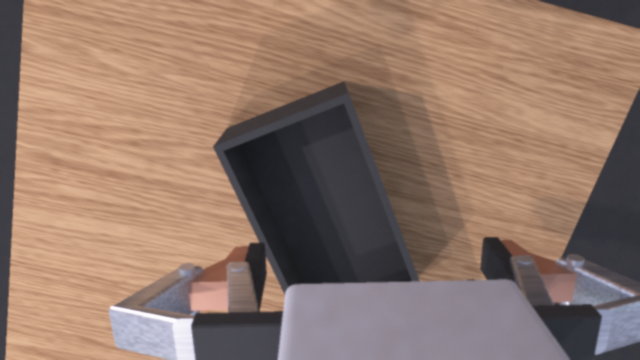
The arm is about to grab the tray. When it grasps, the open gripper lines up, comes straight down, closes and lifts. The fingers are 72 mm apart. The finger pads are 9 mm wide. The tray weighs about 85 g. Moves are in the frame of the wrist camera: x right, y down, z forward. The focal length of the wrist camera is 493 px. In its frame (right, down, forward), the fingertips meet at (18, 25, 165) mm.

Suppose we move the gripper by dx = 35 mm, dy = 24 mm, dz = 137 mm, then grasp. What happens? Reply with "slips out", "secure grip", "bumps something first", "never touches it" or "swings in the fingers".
secure grip

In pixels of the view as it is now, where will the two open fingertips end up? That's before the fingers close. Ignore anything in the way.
(348, 261) and (465, 258)
